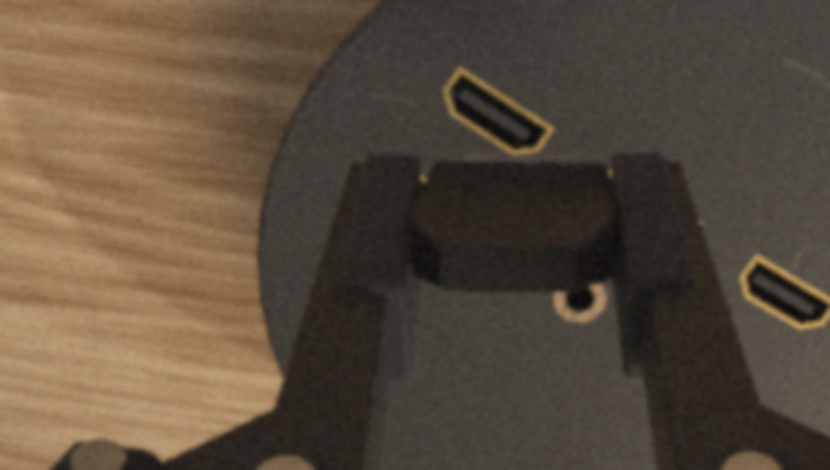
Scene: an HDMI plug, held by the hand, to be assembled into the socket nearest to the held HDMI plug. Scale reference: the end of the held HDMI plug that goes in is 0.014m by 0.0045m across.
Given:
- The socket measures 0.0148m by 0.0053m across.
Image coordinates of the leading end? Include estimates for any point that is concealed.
(522, 170)
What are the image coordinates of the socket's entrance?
(494, 116)
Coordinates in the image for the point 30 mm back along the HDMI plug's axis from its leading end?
(510, 256)
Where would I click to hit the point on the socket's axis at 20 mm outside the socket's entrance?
(489, 155)
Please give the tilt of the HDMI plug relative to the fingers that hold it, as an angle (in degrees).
17°
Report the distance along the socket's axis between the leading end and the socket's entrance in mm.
Can't tell exactly from nearly end-on: roughly 6 to 22 mm. A look from the side would settle it.
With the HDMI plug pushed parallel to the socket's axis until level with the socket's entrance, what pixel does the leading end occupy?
(523, 134)
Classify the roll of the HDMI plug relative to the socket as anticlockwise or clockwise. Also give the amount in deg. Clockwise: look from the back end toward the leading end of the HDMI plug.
anticlockwise, 34°
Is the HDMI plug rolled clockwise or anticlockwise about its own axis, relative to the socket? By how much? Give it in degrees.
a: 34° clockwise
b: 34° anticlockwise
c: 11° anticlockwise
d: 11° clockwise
b
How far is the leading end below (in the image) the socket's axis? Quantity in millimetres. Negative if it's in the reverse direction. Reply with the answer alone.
+2.6
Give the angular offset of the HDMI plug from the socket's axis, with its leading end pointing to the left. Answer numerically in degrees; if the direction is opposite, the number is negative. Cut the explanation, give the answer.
-2
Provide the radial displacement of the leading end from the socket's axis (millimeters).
4.9 mm
